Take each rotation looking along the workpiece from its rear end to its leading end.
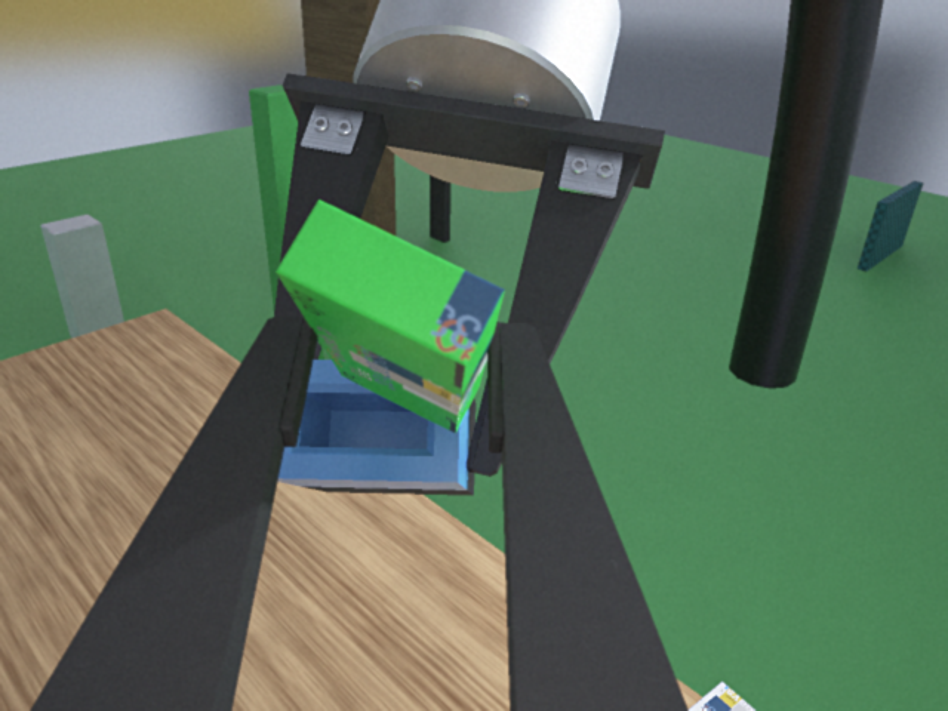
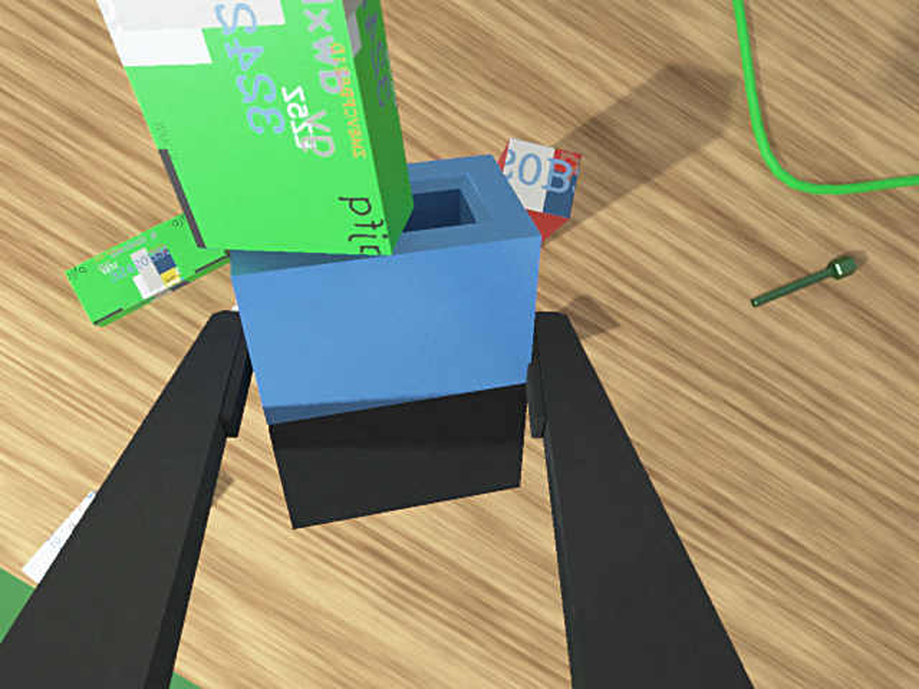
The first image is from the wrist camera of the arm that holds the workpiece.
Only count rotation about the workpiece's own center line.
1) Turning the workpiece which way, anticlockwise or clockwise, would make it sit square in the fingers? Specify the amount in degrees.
Anticlockwise, 25°
